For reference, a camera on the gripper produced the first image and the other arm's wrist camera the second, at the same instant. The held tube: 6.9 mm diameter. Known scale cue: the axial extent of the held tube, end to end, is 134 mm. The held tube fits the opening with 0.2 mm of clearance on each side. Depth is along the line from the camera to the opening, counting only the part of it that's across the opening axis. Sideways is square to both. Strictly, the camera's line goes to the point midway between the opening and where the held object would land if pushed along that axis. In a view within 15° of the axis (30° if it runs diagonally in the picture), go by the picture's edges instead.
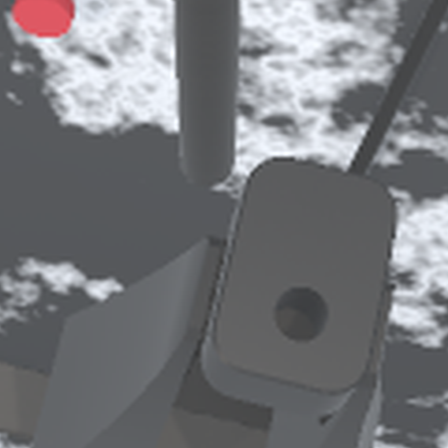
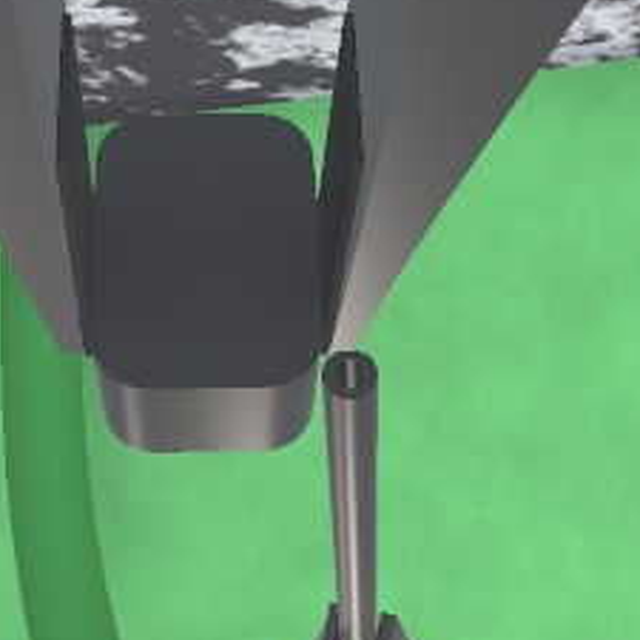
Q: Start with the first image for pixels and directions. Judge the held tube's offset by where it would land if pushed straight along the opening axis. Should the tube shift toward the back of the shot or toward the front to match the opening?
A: Toward the front

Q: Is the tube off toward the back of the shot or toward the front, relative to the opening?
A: Toward the back

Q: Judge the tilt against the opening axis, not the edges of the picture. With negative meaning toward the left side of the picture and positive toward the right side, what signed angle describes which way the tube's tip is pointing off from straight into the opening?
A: +5°

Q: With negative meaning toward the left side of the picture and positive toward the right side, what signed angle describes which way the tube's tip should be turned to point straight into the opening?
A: -5°

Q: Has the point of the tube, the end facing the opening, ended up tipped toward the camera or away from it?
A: Away from it

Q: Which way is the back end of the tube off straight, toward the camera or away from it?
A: Toward the camera, by 3°.

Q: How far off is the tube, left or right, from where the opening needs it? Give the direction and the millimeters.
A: 19.2 mm left

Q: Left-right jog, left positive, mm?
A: -19.2 mm
